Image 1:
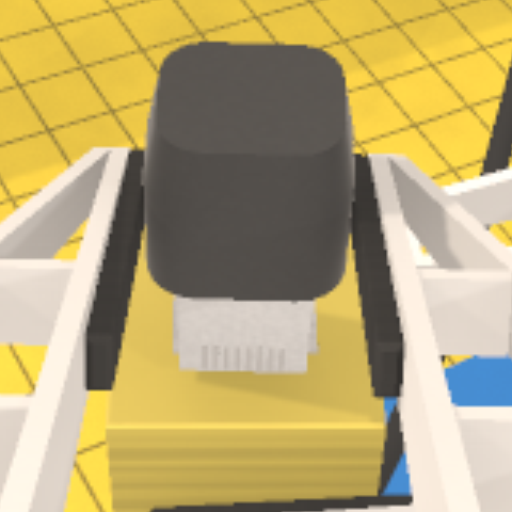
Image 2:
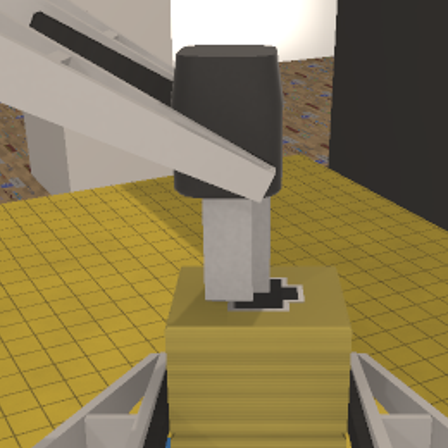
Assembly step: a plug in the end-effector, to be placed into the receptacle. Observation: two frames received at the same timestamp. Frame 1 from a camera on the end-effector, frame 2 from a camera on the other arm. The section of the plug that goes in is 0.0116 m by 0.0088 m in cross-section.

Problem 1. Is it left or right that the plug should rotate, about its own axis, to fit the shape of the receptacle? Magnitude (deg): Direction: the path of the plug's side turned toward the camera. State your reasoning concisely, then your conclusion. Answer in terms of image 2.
Across its tip, its midline runs from x=201, y=286 to x=261, y=287
Matched to the receptacle, that would run from x=200, y=287 to x=262, y=287
So it's rolled about 2° left
Answer: 2° right
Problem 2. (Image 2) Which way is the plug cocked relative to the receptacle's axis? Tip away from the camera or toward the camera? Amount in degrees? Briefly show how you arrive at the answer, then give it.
If it were straight, the plug would be seen about 70° from end-on
It's seen about 69° from end-on
Its rear end leans 70 - 69 = 1° toward the camera, so its tip points away from the camera
Answer: 1° away
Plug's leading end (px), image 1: x=243, y=343
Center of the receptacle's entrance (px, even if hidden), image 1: x=244, y=316
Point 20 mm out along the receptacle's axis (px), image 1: x=247, y=173
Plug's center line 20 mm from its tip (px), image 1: x=248, y=200
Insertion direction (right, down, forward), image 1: [-0.02, 0.70, 0.72]
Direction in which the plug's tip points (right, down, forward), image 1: [-0.03, 0.70, 0.71]
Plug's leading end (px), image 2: x=231, y=287
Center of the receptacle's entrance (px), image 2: x=258, y=293
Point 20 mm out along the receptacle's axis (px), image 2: x=258, y=153
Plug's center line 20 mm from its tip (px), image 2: x=229, y=146
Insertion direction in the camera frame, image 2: [0.00, 0.90, 0.43]
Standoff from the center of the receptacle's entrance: 0.9 mm
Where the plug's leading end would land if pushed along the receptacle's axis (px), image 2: x=231, y=293
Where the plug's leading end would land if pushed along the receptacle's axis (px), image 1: x=243, y=349
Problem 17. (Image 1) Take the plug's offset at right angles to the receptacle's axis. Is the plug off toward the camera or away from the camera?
toward the camera
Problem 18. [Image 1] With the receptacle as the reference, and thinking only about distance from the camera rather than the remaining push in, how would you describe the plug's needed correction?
Further from the camera
